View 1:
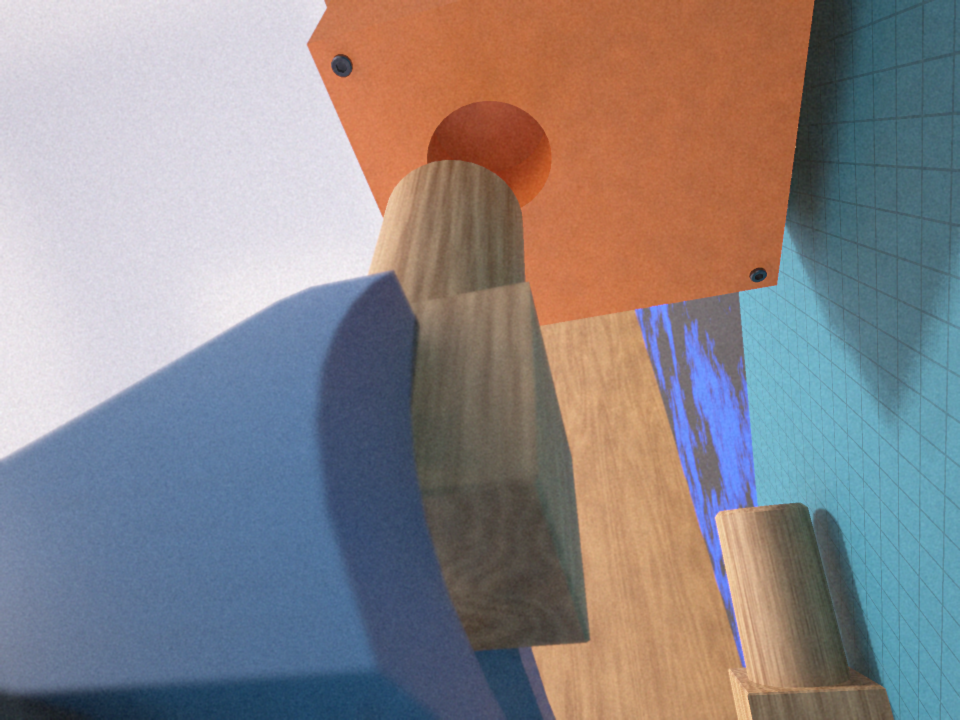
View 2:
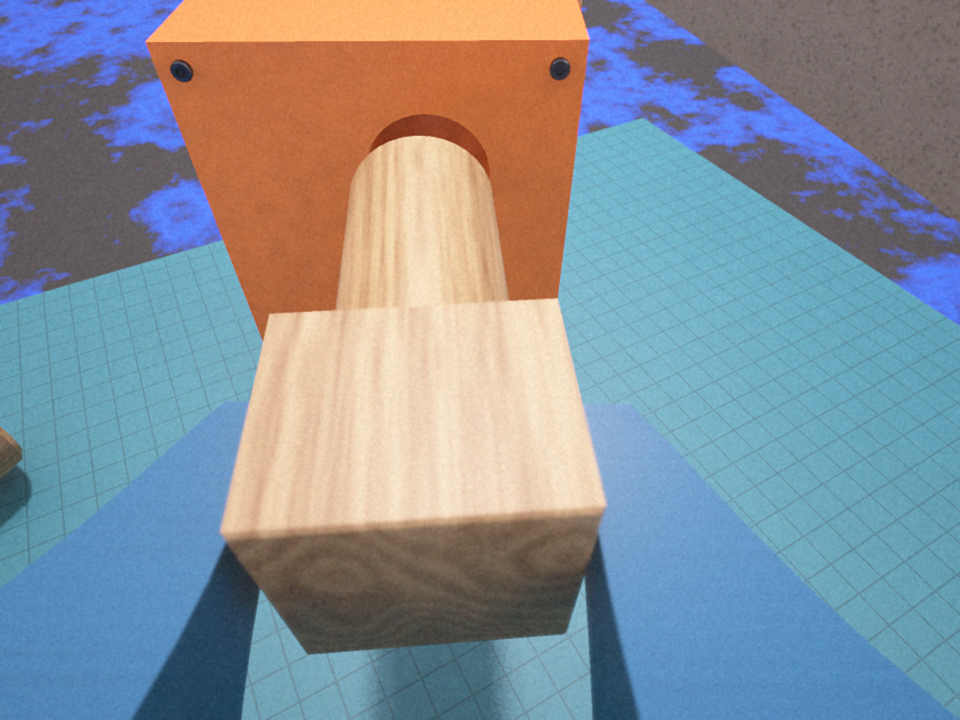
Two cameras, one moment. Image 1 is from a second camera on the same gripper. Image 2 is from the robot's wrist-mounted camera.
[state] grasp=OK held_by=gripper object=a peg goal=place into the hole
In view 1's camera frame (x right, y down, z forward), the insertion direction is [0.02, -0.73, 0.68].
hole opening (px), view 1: (489, 162)
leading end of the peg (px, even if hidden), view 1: (454, 221)
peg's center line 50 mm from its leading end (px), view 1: (434, 392)
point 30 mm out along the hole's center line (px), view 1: (488, 239)
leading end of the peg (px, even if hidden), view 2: (421, 198)
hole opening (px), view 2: (428, 173)
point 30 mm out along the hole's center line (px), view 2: (420, 252)
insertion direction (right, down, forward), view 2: [0.00, -0.74, 0.67]
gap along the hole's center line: 21.6 mm
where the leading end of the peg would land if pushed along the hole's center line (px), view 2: (427, 144)
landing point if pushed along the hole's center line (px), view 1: (458, 168)

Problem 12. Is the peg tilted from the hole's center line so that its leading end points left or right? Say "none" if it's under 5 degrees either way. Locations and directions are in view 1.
none

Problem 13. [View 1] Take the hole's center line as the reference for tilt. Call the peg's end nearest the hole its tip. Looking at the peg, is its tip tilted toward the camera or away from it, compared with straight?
away

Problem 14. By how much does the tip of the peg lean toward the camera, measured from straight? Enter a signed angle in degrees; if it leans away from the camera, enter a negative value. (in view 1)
-4°

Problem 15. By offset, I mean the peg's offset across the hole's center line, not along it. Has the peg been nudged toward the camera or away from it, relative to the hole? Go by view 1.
Away from it

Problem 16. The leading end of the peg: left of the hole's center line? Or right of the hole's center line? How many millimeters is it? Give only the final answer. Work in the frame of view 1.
left, 7.1 mm

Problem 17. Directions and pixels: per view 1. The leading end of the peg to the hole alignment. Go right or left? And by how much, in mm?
right, 7.1 mm

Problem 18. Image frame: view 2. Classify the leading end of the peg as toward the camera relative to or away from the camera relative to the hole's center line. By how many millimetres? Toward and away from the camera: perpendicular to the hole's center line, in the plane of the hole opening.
toward, 7.3 mm

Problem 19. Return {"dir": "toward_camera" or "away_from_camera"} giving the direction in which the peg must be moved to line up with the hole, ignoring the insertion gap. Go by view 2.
{"dir": "away_from_camera"}

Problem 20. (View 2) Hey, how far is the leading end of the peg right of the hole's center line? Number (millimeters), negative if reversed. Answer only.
-0.9

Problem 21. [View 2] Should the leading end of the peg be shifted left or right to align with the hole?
right
